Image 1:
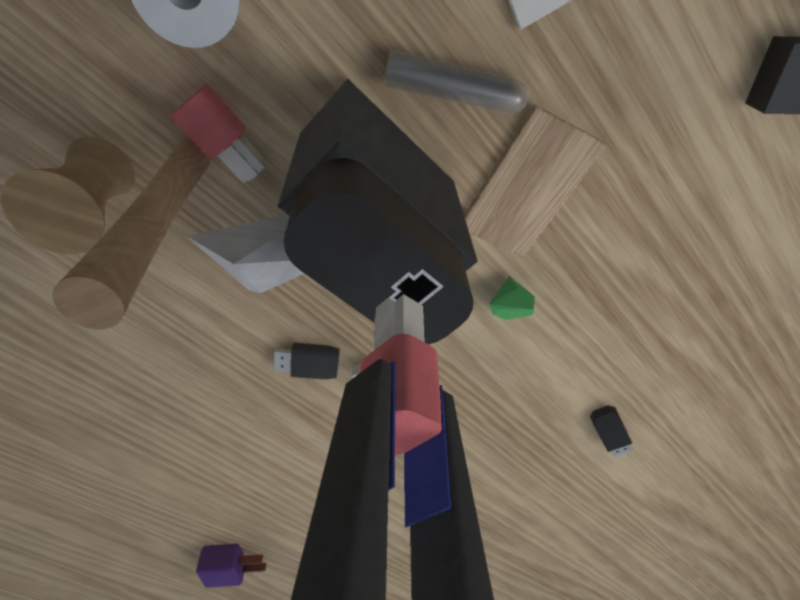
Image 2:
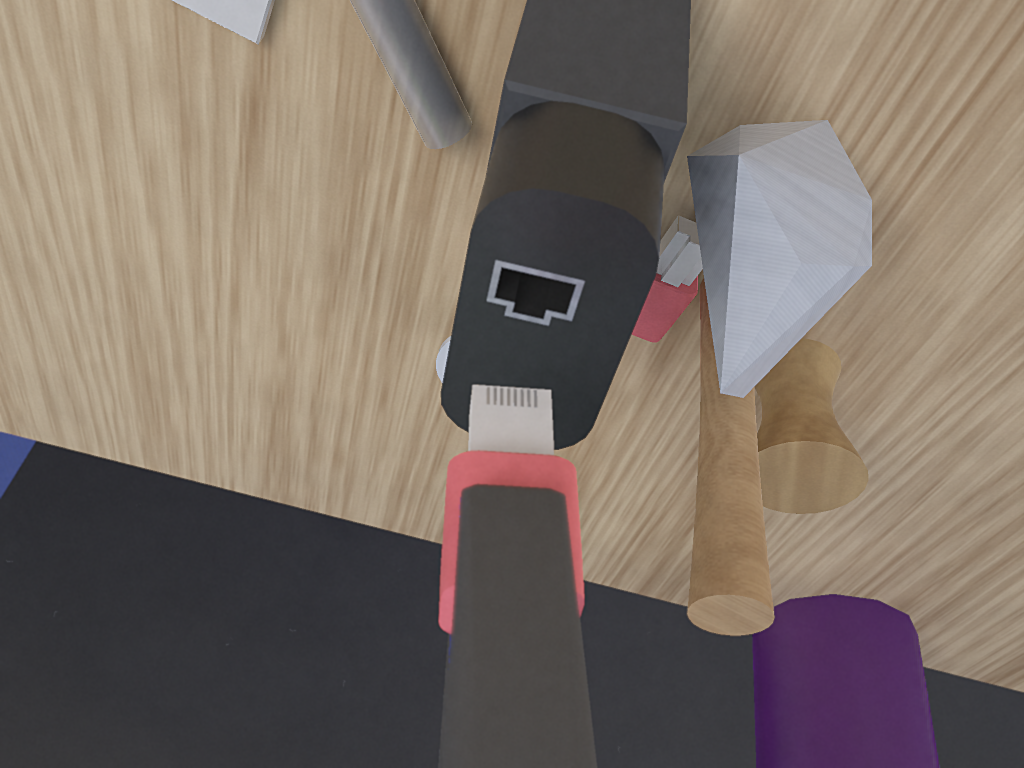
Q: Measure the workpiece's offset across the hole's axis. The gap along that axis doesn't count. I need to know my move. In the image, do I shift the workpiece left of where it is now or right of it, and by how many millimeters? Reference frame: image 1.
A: Right of it, 5.2 mm
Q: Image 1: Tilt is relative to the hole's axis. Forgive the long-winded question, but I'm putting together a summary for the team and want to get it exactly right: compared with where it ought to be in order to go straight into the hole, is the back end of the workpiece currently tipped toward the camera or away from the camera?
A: Away
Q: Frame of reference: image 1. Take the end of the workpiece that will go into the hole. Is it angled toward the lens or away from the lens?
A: Toward the lens
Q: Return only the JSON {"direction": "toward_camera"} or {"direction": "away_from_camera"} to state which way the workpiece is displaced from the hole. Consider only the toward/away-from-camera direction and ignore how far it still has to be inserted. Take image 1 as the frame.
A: {"direction": "toward_camera"}
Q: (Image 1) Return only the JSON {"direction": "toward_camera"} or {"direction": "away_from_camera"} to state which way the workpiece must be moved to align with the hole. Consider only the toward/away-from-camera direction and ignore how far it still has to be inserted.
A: {"direction": "away_from_camera"}
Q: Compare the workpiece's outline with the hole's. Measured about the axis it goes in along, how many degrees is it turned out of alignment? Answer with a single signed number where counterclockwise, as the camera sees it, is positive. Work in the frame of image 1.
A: +5 degrees
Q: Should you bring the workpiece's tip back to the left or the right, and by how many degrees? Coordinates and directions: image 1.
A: The left, 3°
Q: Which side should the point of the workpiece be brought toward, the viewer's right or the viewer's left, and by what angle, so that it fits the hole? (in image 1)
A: The viewer's left, 3°
